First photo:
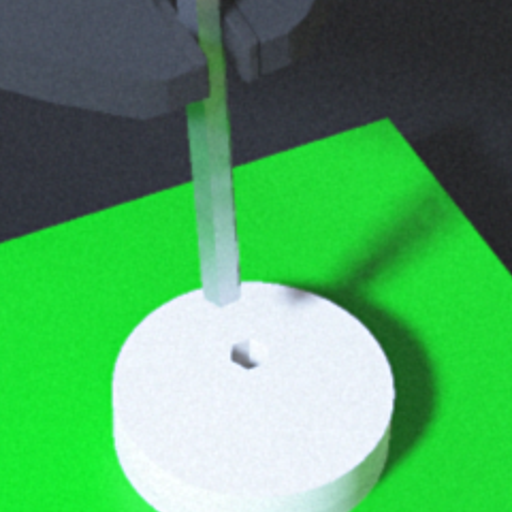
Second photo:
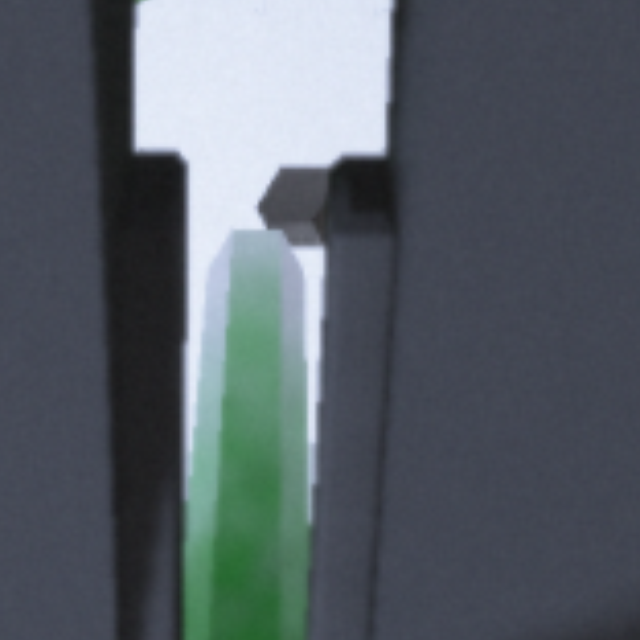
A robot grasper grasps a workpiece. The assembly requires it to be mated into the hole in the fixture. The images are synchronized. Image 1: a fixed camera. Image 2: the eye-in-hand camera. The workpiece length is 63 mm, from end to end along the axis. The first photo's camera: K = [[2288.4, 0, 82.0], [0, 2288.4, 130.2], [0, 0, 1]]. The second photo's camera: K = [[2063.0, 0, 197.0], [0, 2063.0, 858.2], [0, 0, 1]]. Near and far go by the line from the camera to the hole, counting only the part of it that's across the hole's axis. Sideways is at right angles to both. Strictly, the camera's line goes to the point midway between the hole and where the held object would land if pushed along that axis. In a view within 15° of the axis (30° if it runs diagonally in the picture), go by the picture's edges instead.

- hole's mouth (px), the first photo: (249, 353)
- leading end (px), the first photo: (222, 292)
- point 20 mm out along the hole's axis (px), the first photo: (254, 215)
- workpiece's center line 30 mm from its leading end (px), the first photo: (206, 88)
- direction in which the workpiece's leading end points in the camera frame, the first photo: [0.09, 0.65, 0.75]
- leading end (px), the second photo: (255, 268)
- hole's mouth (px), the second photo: (302, 207)
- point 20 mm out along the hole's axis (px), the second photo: (362, 346)
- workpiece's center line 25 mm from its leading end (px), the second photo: (247, 545)
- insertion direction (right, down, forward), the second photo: [-0.07, -0.53, 0.85]
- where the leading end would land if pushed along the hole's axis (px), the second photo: (234, 204)
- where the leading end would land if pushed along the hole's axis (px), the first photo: (220, 362)
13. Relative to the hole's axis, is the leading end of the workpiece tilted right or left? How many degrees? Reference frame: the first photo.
right, 3.5°
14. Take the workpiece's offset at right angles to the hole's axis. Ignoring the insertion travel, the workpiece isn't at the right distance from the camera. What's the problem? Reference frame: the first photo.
It's too close to the camera.
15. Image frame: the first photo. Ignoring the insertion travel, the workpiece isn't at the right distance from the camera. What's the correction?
Move it farther from the camera.
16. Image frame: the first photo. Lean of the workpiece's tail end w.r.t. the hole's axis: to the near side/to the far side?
near side
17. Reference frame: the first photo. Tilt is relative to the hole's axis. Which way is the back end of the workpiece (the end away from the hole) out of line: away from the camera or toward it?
Toward it
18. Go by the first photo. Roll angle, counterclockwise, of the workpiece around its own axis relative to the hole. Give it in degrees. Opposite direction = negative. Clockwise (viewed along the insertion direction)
0.0
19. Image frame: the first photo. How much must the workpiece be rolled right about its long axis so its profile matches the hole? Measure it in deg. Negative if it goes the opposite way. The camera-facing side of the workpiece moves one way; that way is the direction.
0.0
